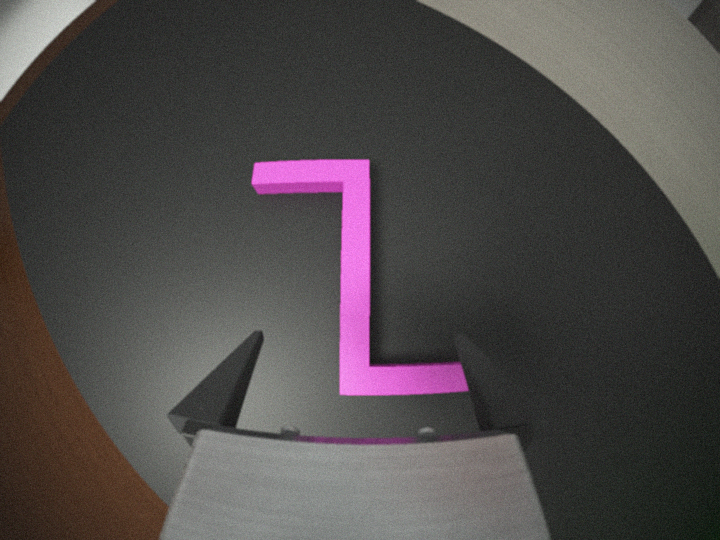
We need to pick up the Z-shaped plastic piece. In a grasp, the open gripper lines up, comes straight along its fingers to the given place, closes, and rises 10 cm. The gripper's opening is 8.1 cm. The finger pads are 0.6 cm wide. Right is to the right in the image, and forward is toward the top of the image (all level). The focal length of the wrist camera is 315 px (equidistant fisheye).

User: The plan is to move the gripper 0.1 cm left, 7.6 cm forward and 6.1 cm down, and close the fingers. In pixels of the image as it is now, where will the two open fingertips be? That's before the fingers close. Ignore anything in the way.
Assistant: (295, 217) and (419, 219)

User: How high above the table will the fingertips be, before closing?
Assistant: 3.4 cm

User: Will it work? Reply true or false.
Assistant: false

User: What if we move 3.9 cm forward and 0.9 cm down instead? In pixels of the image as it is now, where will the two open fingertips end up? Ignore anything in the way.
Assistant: (272, 251) and (445, 254)

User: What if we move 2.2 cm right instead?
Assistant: (313, 336) and (500, 335)
